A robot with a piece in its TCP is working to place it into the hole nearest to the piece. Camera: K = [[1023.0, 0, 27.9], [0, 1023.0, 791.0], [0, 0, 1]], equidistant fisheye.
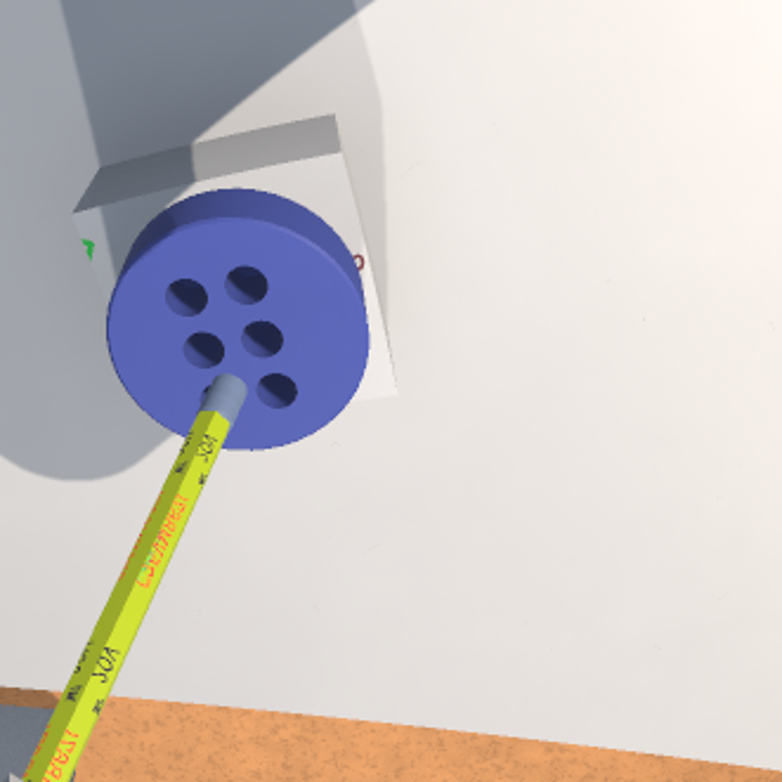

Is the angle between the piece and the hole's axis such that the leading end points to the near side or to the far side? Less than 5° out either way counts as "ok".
near side

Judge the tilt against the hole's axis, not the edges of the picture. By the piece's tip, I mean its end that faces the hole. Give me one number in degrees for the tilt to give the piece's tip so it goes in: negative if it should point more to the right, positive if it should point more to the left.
+11.6°

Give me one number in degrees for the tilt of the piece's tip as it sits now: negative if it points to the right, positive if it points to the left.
-11.6°

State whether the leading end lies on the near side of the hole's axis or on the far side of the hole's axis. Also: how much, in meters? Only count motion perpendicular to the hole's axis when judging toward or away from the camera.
0.000 m

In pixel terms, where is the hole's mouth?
[246, 285]

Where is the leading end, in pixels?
[231, 384]

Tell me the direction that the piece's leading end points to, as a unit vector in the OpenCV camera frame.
[0.40, -0.84, 0.36]

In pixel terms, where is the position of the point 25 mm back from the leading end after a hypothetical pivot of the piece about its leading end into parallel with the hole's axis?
[222, 444]

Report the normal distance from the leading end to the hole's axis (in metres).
0.001
